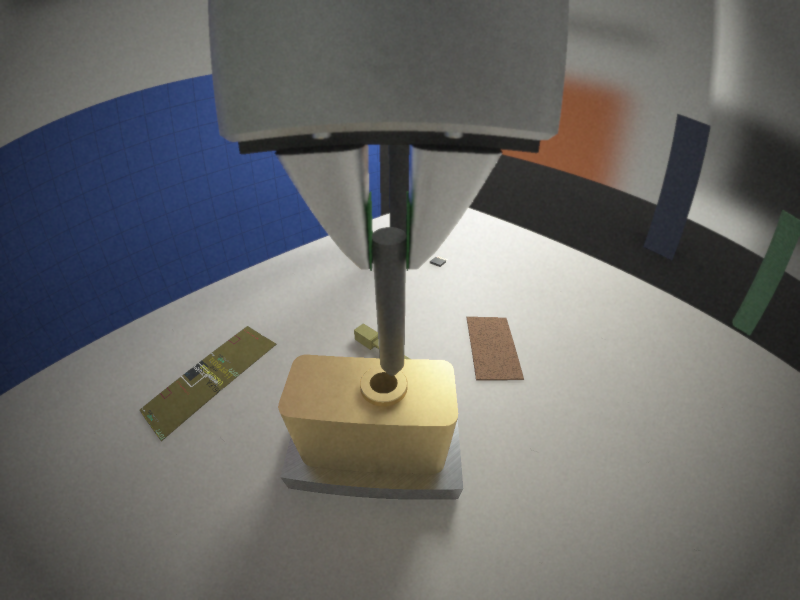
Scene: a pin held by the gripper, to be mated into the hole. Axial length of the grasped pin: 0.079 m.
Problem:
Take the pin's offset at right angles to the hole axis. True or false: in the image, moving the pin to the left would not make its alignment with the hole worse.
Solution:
True
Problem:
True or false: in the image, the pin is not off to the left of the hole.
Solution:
True
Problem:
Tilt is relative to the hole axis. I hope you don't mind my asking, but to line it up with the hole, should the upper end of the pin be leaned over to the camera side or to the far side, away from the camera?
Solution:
Far side
